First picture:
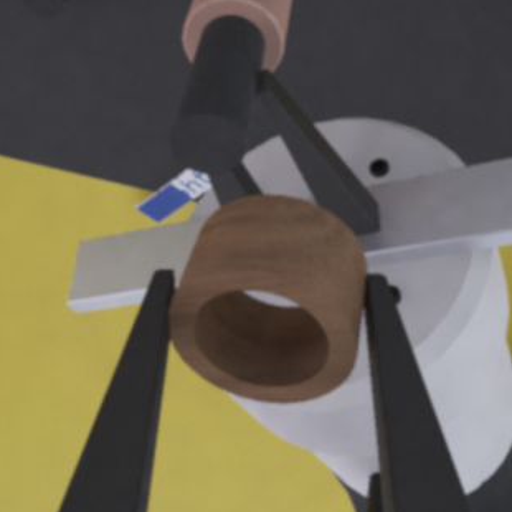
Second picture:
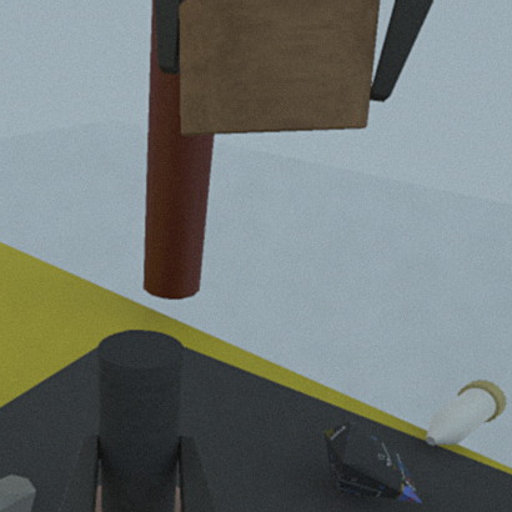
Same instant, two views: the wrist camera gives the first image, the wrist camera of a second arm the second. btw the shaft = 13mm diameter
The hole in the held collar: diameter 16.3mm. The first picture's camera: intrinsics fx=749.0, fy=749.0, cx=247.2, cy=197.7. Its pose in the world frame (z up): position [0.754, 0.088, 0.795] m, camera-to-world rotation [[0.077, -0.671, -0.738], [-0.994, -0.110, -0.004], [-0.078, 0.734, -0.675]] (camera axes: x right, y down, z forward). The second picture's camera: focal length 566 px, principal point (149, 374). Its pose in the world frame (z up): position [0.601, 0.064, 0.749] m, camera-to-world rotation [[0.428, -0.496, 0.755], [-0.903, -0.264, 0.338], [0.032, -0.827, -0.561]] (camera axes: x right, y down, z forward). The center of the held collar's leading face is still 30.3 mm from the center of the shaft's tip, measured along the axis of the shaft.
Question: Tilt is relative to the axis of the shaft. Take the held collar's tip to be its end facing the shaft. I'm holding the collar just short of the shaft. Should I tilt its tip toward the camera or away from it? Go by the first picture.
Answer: Toward the camera.
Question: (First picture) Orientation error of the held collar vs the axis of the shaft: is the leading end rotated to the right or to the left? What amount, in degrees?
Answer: 6° right
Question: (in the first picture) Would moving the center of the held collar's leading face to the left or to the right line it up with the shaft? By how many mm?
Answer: 13.7 mm left
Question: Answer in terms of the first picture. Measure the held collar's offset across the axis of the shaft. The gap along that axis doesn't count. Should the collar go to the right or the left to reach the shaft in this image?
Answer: The left
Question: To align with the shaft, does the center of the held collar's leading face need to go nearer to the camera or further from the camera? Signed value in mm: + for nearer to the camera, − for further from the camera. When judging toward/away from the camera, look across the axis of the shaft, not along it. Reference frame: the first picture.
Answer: -8.0
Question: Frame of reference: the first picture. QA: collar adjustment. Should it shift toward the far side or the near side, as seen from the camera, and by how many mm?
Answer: Far side, 8.0 mm
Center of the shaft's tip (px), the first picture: (207, 145)
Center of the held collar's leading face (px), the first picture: (280, 262)
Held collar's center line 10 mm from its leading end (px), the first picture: (266, 317)
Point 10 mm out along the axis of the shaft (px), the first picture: (197, 184)
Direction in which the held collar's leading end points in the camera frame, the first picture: [0.21, -0.60, 0.77]
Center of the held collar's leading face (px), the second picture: (271, 132)
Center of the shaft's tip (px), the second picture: (140, 347)
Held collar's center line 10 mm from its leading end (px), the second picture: (275, 40)
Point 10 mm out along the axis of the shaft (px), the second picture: (141, 284)
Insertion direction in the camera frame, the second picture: [-0.02, 0.87, 0.49]
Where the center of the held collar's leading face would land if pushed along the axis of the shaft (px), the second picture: (245, 348)
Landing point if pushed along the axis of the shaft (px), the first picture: (296, 122)
